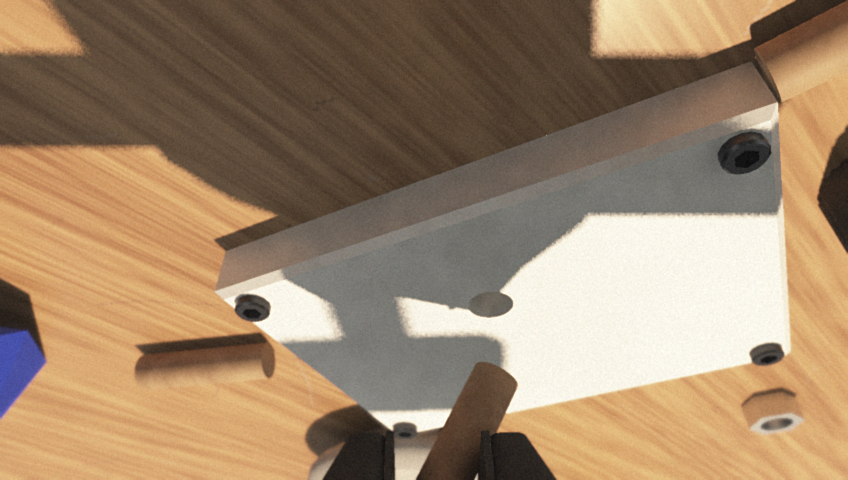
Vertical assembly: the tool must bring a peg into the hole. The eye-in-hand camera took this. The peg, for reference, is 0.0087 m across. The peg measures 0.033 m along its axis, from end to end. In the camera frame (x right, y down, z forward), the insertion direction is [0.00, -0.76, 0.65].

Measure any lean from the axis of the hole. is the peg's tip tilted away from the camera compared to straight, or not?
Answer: no
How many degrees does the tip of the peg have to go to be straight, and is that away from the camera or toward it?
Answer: 2°, away from the camera
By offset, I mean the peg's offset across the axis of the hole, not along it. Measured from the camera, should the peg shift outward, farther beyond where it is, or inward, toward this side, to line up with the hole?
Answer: Inward
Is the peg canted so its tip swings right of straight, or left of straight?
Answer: Right
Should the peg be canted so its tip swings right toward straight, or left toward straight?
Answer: Left
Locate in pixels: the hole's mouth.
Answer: [490, 305]
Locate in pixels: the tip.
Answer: [496, 375]
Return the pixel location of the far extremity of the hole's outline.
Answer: [491, 317]
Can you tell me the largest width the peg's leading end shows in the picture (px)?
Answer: 48 px
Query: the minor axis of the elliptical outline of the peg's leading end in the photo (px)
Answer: 18 px
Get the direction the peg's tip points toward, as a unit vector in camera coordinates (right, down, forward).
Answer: [0.48, -0.73, 0.49]
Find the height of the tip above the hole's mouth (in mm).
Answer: 13.9 mm
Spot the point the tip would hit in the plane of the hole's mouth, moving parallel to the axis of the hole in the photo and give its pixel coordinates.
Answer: [490, 313]
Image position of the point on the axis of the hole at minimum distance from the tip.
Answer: [496, 368]
